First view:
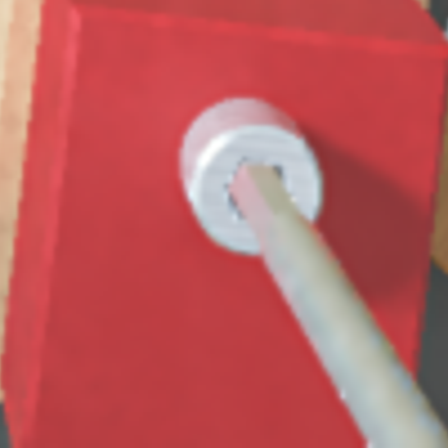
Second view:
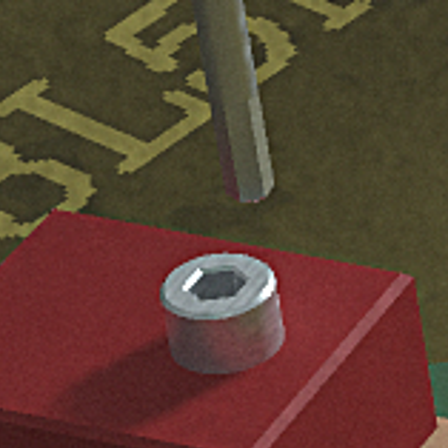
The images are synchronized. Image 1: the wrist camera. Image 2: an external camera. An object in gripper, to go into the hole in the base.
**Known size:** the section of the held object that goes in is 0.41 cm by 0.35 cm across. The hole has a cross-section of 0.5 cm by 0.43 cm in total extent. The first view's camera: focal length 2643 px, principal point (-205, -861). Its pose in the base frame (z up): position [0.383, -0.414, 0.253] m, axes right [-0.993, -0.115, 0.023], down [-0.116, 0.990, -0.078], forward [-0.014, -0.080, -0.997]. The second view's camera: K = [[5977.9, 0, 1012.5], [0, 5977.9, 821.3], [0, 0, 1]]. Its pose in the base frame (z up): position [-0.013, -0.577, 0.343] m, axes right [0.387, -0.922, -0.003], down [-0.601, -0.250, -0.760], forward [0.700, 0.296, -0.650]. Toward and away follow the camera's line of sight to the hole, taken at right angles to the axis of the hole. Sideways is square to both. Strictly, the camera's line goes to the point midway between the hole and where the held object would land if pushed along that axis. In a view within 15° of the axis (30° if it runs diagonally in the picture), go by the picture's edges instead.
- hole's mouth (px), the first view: (258, 192)
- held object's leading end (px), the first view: (255, 187)
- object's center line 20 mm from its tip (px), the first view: (326, 303)
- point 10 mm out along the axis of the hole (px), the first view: (285, 248)
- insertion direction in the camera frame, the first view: [-0.01, 0.01, 1.00]
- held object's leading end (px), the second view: (250, 191)
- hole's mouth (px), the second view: (216, 282)
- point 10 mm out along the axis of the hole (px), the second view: (198, 182)
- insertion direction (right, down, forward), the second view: [0.07, 0.78, 0.63]
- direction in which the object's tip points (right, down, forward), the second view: [0.06, 0.75, 0.66]
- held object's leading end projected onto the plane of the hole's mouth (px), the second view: (265, 275)
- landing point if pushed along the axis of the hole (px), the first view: (234, 143)
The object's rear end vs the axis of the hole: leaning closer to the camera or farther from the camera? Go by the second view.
closer
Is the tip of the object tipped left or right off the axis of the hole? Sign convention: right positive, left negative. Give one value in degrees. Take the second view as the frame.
0
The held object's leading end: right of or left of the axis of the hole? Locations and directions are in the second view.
right
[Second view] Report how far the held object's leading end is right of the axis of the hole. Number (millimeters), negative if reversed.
4
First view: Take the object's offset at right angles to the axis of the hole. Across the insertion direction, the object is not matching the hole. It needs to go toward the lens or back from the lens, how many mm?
Back from the lens, 4 mm.
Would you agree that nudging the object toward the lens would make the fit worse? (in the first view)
Yes
